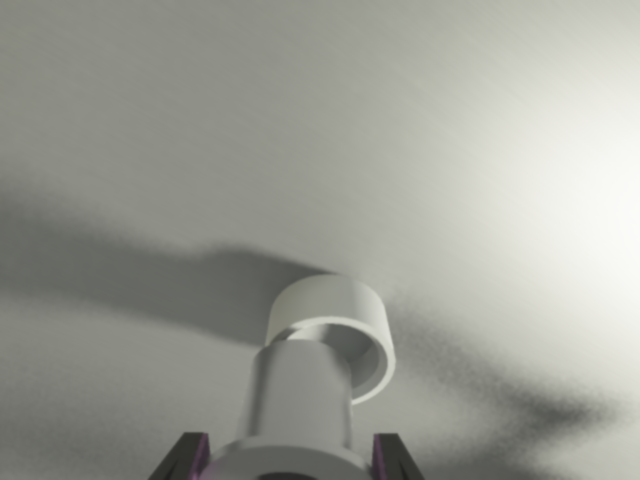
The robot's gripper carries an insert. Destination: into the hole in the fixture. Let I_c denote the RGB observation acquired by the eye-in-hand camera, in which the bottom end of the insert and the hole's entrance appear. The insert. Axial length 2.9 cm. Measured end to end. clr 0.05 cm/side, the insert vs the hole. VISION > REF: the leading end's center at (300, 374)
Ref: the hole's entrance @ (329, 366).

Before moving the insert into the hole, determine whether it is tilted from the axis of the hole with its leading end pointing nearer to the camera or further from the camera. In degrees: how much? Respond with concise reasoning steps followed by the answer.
Leading end at (300, 374)
20 mm back along its center line: (293, 449)
If it were straight, that would be at (296, 449)
The difference has a component of 0.6 px further from the camera
At about 2.62 px/mm, that's 0.6 / 2.62 = 0.2 mm
Its tail end leans asin(0.2 / 20) = 1° that way, so its leading end points nearer to the camera
Answer: nearer, 1 degree
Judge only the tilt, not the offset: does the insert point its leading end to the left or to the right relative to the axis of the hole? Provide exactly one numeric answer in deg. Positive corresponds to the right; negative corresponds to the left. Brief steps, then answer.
Leading end at (300, 374)
20 mm back along its center line: (293, 449)
If it were straight, that would be at (296, 449)
The difference has a component of 3.5 px to the left
At about 4.56 px/mm, that's 3.5 / 4.56 = 0.8 mm
Its tail end leans asin(0.8 / 20) = 2° that way, so its leading end points to the right
Answer: 2
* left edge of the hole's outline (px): (277, 365)
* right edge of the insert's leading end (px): (350, 376)
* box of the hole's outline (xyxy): [278, 328, 380, 399]
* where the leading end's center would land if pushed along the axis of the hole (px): (300, 367)
